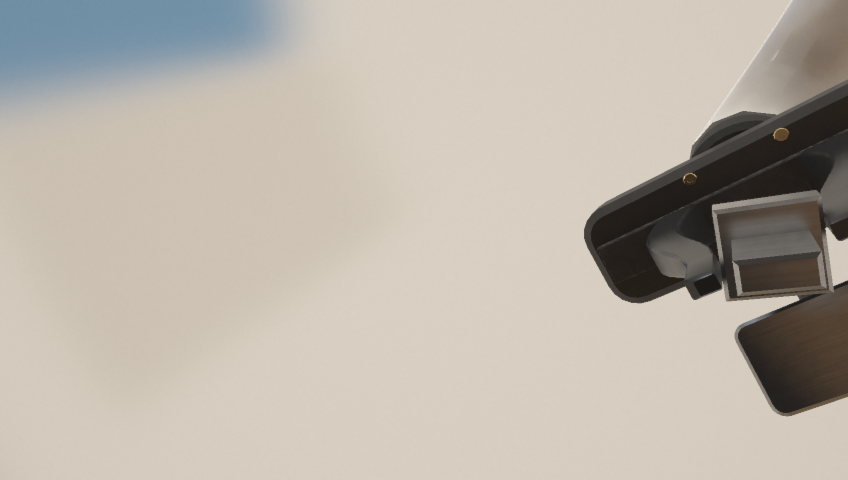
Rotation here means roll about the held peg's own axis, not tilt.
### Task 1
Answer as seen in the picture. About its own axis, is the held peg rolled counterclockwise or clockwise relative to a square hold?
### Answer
clockwise

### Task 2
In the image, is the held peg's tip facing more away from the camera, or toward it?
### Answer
toward
